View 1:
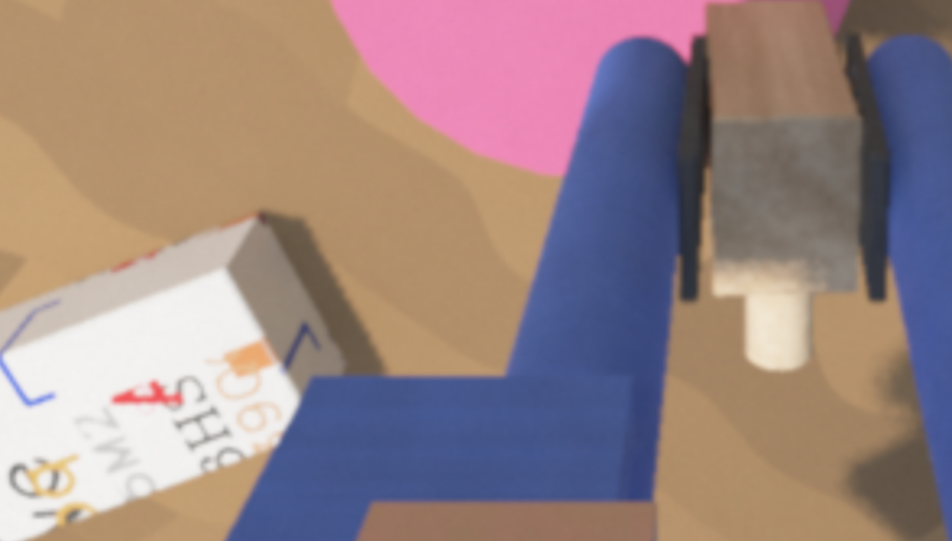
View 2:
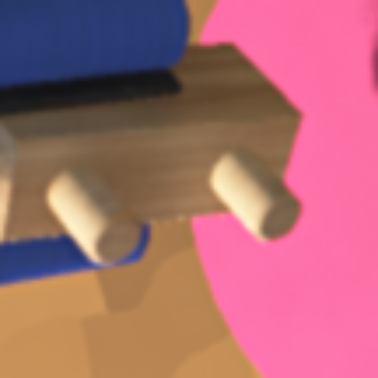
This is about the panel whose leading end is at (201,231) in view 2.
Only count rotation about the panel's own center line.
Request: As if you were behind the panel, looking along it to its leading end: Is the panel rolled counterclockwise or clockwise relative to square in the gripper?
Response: counterclockwise

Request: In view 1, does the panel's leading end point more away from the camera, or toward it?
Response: away

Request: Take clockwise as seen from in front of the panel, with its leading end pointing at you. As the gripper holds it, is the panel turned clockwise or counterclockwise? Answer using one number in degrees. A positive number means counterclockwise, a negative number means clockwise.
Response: -2.5

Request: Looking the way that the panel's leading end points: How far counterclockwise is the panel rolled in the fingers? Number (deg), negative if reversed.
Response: +2.5
